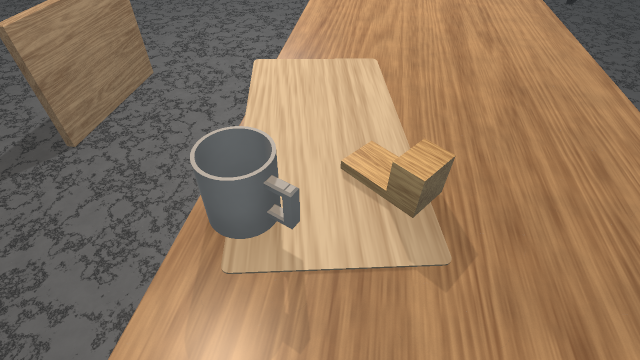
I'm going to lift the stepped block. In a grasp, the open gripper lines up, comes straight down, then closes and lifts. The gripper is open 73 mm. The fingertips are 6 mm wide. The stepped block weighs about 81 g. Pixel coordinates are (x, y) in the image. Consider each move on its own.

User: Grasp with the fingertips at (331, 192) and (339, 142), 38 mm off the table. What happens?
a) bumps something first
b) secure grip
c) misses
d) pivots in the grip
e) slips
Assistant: c

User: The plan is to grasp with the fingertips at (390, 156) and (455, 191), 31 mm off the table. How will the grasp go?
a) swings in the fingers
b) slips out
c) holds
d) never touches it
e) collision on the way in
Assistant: c

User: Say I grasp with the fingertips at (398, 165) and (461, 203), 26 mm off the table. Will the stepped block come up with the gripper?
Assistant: Yes.

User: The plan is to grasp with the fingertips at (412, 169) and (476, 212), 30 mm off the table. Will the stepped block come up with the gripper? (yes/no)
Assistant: no

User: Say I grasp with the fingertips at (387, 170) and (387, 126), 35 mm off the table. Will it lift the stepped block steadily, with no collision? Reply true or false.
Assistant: false

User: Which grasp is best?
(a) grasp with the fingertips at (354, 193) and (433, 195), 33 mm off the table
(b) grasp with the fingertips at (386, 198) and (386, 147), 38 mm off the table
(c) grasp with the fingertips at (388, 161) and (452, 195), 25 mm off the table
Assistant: (c)
